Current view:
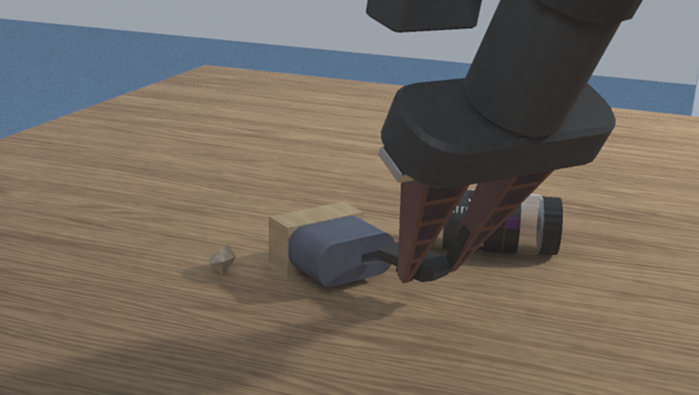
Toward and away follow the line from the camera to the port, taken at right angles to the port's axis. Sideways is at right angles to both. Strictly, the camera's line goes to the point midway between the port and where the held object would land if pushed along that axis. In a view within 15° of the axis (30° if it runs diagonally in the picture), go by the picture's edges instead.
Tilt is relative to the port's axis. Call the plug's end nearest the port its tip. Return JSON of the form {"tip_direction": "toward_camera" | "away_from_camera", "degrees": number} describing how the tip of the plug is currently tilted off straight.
{"tip_direction": "toward_camera", "degrees": 10}

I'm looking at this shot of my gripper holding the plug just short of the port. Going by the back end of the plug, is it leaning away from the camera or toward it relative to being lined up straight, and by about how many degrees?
Away from the camera, 10°

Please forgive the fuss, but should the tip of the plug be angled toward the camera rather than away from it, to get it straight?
No

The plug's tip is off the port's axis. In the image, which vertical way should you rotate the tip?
Up

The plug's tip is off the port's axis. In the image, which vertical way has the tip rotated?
Down

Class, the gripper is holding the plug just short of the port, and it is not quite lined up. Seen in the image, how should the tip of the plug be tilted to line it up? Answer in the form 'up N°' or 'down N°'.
up 7°

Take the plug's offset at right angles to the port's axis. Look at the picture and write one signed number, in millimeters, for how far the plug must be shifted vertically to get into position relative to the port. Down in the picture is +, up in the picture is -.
+7.2 mm

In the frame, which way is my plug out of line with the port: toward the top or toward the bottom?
top
